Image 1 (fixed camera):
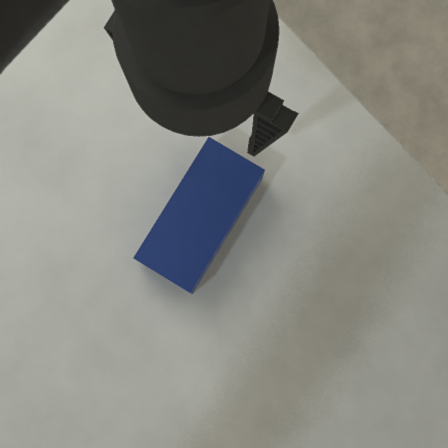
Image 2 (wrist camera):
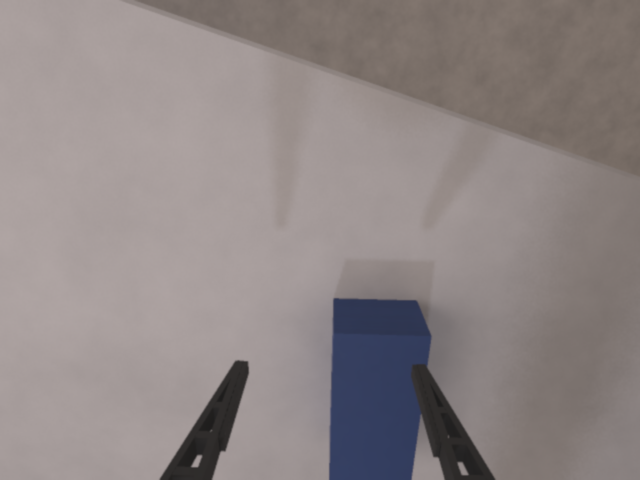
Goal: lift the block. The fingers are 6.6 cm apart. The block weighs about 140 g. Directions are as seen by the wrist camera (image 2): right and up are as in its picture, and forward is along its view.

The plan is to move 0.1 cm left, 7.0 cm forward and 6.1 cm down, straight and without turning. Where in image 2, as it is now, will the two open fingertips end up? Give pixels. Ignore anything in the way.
(270, 428) and (381, 431)

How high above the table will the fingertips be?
1.4 cm

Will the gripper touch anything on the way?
Yes
